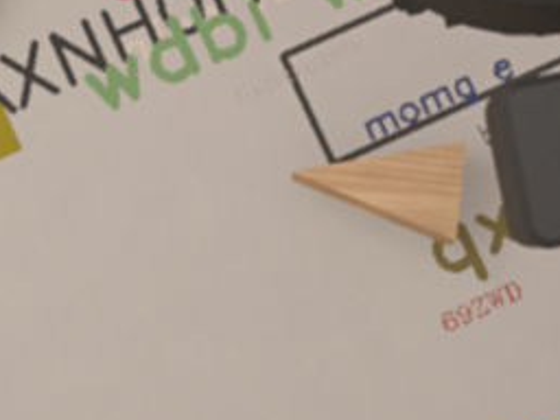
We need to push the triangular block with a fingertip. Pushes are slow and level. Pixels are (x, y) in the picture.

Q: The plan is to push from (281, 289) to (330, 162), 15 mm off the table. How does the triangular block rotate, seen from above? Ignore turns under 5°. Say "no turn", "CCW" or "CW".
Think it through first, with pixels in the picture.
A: In the picture, it goes mostly up.
The center of mass is at (402, 188).
The push's line passes left of the center of mass.
Pushing up, left of the center of mass, turns it clockwise.
Answer: CW
